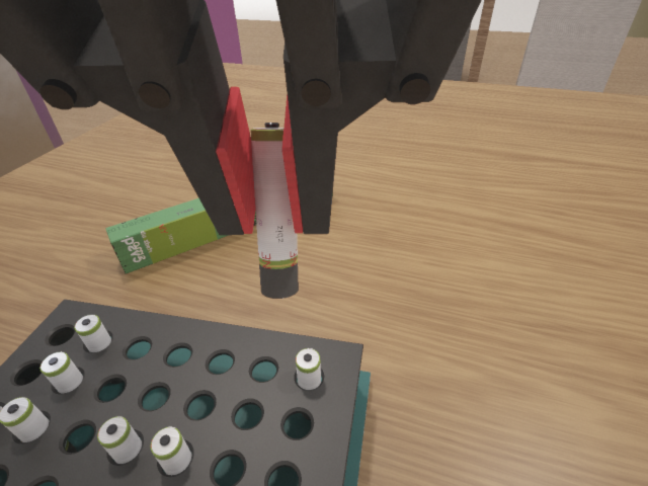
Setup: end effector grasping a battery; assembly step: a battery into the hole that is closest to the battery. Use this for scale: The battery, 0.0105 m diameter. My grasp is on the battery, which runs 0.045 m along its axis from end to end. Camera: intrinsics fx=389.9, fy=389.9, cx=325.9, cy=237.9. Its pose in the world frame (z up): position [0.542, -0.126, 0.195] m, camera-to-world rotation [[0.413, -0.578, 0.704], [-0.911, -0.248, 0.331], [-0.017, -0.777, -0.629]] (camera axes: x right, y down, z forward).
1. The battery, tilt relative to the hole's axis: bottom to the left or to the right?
left

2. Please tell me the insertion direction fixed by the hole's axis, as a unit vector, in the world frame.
[0.00, 0.00, -1.00]

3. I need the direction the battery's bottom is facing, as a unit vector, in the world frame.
[-0.34, -0.14, -0.93]

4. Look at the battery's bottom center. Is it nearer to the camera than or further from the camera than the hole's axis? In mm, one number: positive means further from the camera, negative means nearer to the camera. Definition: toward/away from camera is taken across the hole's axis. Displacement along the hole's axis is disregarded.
0.0

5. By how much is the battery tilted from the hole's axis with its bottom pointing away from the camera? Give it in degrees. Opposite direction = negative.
-21

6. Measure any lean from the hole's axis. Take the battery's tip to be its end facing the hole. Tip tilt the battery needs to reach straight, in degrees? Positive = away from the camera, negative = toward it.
+21°
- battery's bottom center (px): [279, 291]
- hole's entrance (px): [297, 423]
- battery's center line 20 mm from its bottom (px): [276, 222]
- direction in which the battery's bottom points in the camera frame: [0.01, 0.95, 0.30]
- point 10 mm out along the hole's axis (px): [295, 410]
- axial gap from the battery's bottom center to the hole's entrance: 77.0 mm
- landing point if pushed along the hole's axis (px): [297, 423]
